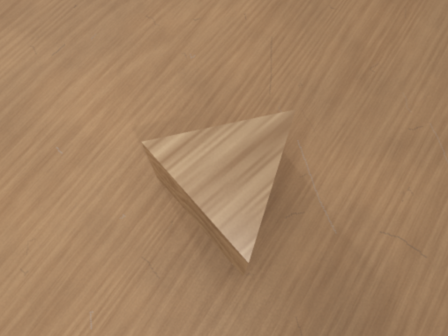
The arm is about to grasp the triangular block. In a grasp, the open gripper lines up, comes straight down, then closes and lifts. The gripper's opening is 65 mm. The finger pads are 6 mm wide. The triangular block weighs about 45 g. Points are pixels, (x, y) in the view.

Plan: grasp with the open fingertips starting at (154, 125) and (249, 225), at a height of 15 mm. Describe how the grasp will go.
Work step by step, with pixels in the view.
Way in: a finger hits the triangular block at (251, 210).
Answer: A finger hits the triangular block on the way in.
